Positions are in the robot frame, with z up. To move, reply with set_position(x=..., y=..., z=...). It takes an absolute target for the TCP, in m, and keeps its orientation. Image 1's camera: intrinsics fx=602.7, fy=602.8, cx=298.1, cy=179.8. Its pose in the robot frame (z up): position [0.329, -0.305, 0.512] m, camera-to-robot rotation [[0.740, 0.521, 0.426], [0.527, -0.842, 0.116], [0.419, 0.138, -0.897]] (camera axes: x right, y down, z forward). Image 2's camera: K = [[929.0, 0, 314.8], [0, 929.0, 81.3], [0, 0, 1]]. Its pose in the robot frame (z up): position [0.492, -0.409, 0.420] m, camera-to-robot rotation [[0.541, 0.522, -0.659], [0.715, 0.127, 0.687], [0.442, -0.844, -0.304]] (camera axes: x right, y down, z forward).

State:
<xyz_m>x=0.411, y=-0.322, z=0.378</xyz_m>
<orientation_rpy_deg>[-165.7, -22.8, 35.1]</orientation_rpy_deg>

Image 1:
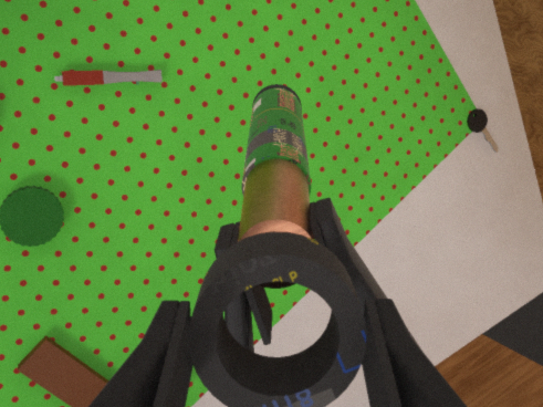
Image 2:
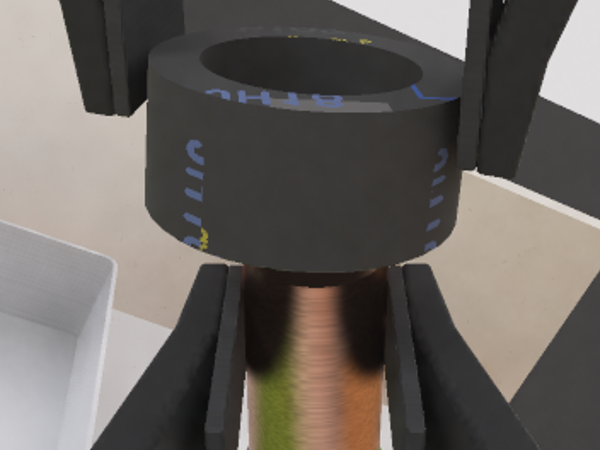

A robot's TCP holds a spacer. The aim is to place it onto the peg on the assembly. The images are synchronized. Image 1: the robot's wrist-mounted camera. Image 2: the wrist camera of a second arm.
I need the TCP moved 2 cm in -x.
set_position(x=0.391, y=-0.322, z=0.378)
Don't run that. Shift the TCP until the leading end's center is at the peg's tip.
set_position(x=0.407, y=-0.310, z=0.368)
